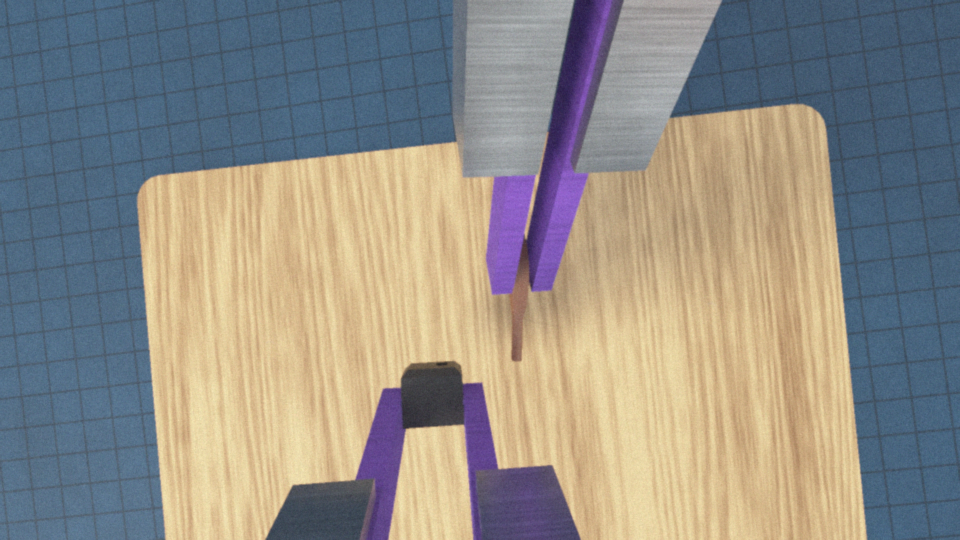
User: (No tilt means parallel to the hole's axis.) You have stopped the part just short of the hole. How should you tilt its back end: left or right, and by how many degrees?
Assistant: Left, 4°

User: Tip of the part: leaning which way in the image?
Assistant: Left

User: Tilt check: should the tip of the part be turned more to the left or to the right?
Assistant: right

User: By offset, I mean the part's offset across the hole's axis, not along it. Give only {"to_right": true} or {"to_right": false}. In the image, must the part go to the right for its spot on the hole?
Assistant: {"to_right": false}

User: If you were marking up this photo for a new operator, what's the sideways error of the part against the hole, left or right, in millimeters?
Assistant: Right, 24.6 mm
